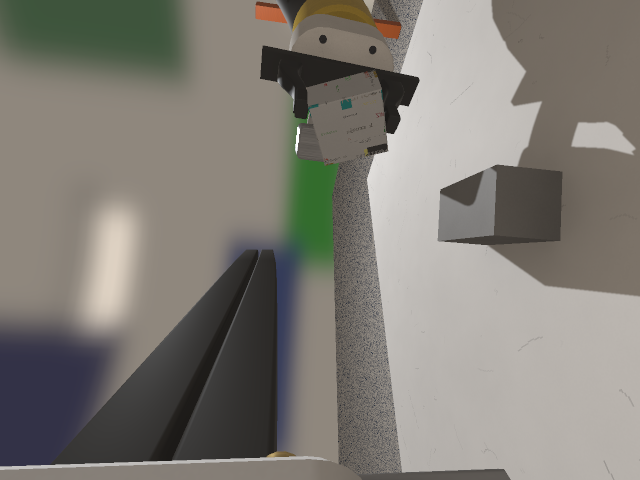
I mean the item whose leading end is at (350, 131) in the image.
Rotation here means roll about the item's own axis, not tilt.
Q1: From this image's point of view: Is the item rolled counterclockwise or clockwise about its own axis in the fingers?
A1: counterclockwise
